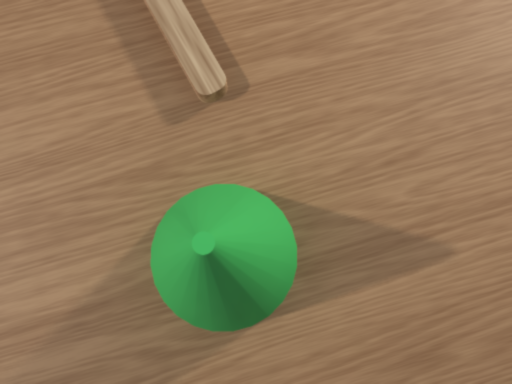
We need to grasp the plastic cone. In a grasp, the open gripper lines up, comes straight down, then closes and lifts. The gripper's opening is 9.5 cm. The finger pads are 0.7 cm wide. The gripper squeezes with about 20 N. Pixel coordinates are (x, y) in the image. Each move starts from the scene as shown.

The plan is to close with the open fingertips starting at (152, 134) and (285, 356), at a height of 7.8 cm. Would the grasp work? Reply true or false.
true

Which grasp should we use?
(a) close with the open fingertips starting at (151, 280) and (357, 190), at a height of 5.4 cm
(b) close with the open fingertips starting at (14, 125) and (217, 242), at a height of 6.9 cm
(a)

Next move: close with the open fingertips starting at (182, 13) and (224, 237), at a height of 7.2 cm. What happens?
A finger hits the plastic cone on the way in.
